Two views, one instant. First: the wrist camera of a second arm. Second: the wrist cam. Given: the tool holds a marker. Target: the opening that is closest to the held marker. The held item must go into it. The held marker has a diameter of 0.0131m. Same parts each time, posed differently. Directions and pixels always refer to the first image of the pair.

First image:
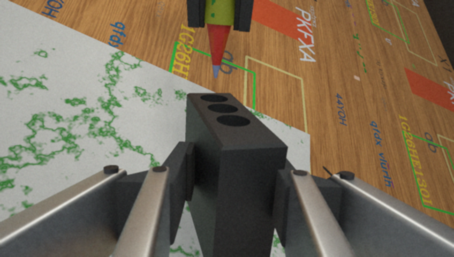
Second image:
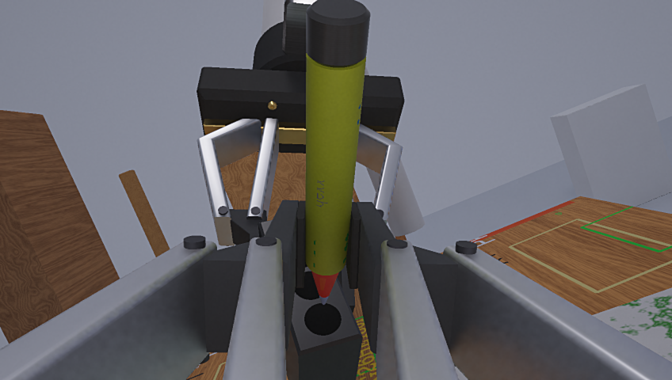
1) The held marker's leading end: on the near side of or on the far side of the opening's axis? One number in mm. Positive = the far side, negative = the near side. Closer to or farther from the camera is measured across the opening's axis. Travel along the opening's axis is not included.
0
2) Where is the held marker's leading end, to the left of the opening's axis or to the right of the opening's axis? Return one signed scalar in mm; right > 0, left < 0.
0
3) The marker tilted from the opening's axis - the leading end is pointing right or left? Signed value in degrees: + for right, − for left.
0
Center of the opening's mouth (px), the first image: (214, 98)
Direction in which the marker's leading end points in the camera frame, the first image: [-0.08, 0.93, 0.36]

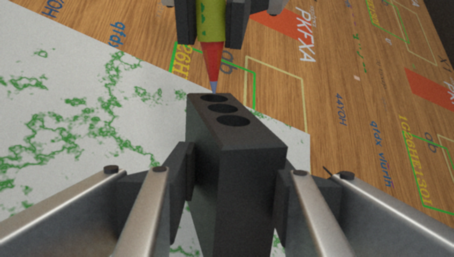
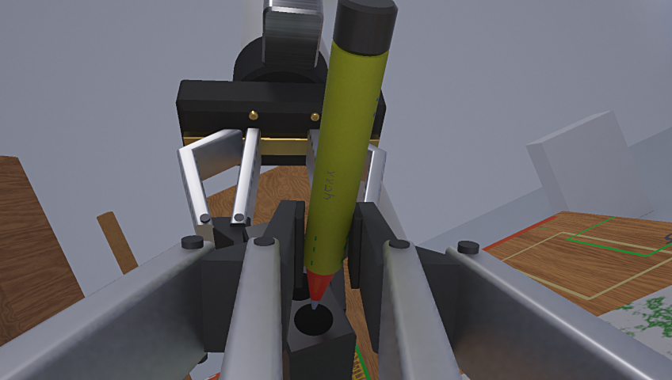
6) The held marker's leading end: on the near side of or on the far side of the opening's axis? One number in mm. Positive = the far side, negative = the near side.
-2
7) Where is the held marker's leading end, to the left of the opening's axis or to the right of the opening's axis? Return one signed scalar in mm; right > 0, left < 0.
0
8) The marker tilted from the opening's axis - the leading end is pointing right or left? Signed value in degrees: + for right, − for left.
6
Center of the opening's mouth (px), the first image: (214, 98)
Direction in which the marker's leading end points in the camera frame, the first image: [0.02, 0.94, 0.35]
